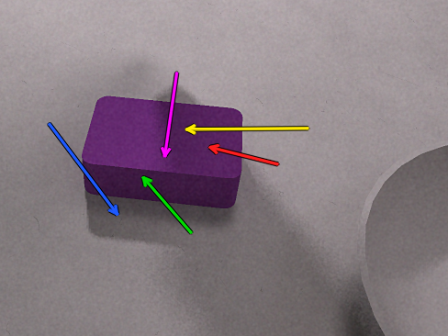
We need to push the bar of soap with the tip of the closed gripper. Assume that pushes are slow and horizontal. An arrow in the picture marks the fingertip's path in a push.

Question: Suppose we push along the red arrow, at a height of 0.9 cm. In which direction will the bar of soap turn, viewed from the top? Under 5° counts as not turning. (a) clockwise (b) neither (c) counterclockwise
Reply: c
